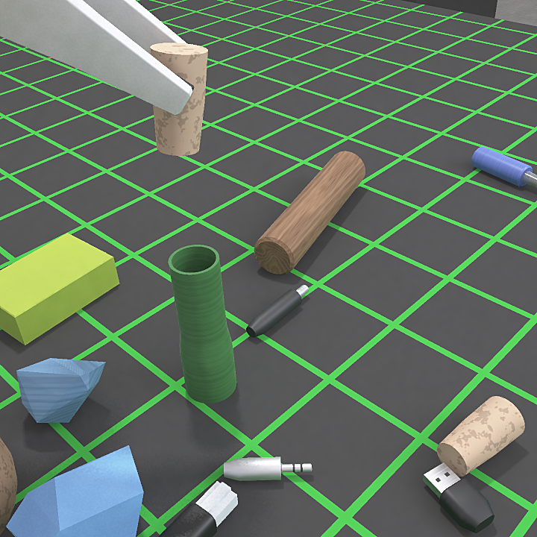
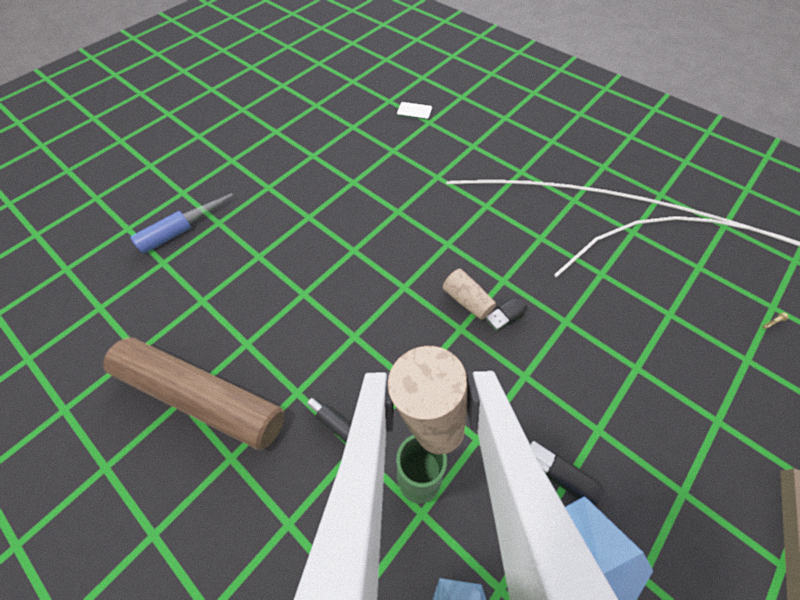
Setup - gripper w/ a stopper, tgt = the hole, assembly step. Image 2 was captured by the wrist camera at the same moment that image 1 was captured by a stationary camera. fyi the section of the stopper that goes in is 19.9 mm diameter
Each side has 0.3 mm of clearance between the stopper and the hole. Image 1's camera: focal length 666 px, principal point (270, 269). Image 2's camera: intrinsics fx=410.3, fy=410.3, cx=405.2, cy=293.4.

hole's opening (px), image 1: (193, 259)
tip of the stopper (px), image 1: (178, 148)
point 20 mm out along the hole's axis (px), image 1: (188, 222)
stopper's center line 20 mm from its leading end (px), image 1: (178, 98)
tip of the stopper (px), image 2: (440, 428)
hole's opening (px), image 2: (421, 459)
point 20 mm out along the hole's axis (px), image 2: (422, 451)
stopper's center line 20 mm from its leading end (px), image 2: (433, 406)
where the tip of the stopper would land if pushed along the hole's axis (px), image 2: (433, 456)
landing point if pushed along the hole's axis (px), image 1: (194, 266)

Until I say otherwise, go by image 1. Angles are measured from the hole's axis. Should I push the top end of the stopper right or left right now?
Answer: Left

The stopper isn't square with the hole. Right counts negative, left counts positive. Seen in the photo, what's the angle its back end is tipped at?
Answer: -8.3°

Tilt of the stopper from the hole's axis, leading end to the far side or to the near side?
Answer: near side

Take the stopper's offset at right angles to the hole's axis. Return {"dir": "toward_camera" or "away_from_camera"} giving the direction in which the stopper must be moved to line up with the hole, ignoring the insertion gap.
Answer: {"dir": "away_from_camera"}

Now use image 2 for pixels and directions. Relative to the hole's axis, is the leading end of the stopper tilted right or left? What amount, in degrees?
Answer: 8.3° right

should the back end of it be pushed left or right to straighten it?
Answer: right
